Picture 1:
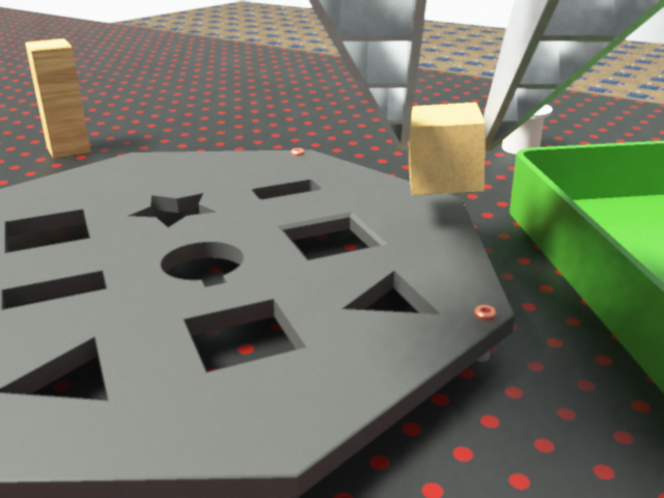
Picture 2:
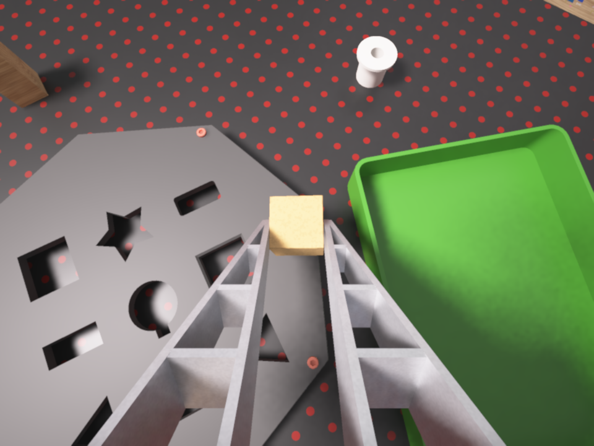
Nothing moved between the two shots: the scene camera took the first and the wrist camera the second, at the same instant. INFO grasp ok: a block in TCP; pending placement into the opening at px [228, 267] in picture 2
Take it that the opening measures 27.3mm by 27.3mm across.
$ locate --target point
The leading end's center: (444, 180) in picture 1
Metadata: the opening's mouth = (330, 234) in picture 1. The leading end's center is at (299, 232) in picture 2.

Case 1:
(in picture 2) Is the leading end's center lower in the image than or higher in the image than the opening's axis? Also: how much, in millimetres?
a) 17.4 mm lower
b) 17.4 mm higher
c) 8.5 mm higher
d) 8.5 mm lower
b
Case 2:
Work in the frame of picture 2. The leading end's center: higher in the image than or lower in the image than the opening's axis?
higher
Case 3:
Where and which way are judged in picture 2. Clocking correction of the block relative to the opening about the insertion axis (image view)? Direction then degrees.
CCW 27 deg
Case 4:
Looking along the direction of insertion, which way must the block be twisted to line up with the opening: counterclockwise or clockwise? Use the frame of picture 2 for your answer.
counterclockwise
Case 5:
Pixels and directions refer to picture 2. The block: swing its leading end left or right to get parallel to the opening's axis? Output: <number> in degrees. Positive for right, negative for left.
-4
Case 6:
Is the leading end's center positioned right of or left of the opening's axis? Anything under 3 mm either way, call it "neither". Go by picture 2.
right
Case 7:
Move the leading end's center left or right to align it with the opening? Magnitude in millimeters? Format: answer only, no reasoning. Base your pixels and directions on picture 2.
left, 40.7 mm
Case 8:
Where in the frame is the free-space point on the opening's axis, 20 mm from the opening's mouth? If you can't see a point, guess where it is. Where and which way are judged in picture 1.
(330, 182)
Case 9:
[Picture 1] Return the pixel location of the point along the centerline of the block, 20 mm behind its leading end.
(444, 127)
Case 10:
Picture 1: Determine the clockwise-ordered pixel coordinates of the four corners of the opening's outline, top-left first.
(282, 226), (350, 213), (382, 243), (309, 258)
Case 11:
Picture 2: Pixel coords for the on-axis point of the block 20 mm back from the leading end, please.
(296, 223)
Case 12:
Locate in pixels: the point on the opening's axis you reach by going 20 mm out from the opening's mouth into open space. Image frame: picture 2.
(220, 263)
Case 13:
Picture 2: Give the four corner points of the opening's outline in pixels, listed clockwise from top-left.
(197, 256), (240, 235), (260, 277), (216, 300)
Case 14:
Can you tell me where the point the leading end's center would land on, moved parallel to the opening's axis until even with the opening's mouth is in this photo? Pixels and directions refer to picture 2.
(299, 237)
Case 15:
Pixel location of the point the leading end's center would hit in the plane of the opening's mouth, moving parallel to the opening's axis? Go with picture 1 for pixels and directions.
(442, 216)
